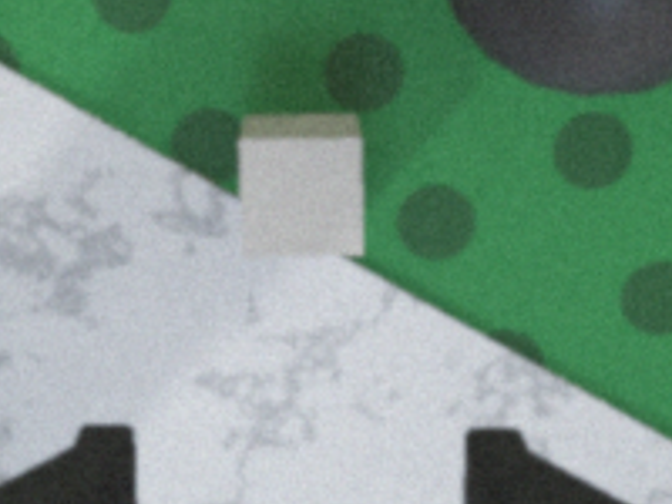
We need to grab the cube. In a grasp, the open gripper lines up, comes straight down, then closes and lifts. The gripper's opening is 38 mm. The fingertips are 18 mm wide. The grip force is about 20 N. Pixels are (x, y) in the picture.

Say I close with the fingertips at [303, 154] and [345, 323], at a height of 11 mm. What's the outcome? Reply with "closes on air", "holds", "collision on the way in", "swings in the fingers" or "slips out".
collision on the way in
